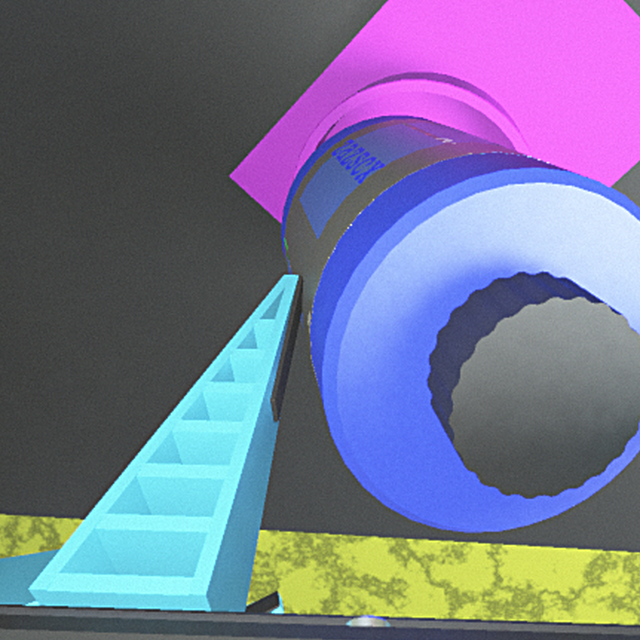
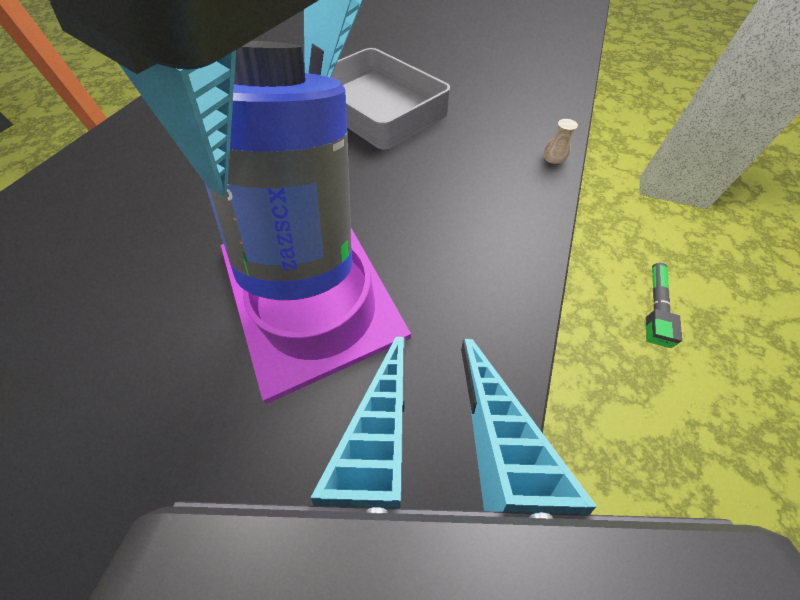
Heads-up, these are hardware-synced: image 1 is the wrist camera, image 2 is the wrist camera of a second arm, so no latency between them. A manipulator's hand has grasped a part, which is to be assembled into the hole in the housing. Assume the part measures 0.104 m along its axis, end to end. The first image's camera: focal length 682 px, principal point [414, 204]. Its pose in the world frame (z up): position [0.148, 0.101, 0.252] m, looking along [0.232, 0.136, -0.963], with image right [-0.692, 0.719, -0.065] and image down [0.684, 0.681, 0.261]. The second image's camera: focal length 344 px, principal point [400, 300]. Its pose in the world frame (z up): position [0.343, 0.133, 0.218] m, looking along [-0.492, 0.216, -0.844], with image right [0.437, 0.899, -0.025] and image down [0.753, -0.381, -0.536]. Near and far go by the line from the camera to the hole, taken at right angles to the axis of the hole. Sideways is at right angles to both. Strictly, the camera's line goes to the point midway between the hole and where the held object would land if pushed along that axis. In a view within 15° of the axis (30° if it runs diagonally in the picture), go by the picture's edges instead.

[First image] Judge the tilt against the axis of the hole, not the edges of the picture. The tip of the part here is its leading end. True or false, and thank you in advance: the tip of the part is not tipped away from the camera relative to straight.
False
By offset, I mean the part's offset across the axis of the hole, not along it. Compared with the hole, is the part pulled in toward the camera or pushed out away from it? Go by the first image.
Pushed out
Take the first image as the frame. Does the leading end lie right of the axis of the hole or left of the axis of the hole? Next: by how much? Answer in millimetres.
left, 5 mm
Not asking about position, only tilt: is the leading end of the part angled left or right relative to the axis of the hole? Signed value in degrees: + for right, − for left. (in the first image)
-17
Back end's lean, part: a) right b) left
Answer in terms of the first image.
a
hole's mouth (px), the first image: [415, 207]
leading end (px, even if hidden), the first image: [394, 226]
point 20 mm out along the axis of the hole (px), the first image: [410, 225]
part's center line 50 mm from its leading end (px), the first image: [445, 282]
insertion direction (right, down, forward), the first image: [0.06, -0.26, 0.96]
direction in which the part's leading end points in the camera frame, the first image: [-0.26, -0.22, 0.94]
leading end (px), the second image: [295, 266]
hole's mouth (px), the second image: [307, 280]
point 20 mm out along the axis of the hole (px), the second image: [298, 260]
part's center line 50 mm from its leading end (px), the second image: [281, 181]
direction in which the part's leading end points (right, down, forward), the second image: [-0.05, 0.77, 0.63]
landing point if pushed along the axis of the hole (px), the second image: [304, 286]
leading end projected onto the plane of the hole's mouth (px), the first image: [400, 208]
